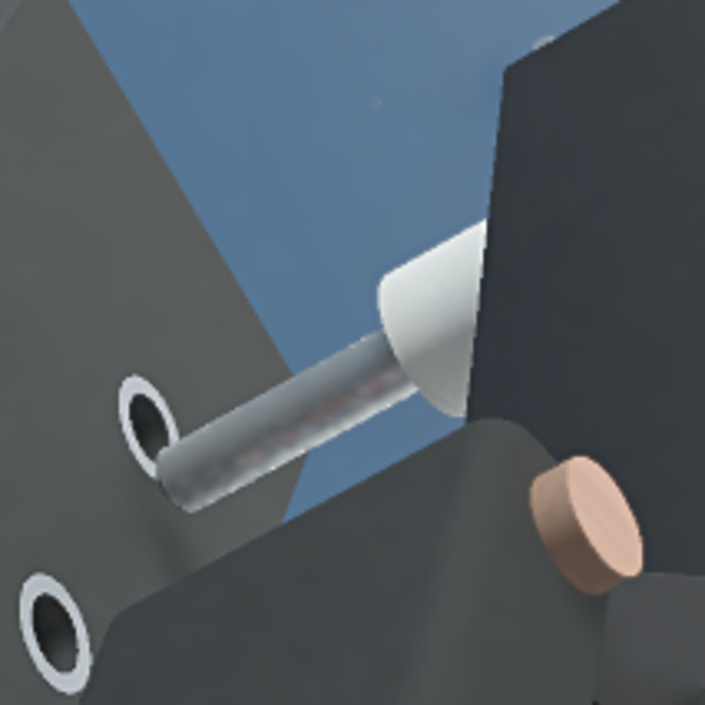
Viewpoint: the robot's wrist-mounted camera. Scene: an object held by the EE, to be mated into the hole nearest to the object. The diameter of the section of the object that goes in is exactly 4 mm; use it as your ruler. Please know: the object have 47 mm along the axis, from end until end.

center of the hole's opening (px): [149, 429]
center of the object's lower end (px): [171, 484]
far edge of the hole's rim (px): [165, 423]
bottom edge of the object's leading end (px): [182, 506]
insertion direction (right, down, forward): [-0.89, 0.36, 0.28]
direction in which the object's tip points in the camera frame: [-0.83, 0.46, 0.32]
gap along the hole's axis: 2 mm
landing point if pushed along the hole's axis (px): [145, 494]
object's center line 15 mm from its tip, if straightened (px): [401, 396]
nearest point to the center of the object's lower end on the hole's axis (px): [175, 419]

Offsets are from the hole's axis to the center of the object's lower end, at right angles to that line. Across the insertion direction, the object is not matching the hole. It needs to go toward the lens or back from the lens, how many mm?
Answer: Back from the lens, 3 mm.

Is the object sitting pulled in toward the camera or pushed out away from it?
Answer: Pulled in toward the camera, 3 mm.

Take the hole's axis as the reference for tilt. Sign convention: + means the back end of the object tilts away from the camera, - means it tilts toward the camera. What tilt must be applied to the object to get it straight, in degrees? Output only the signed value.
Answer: +2.6

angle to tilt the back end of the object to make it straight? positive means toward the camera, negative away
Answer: -2.6°
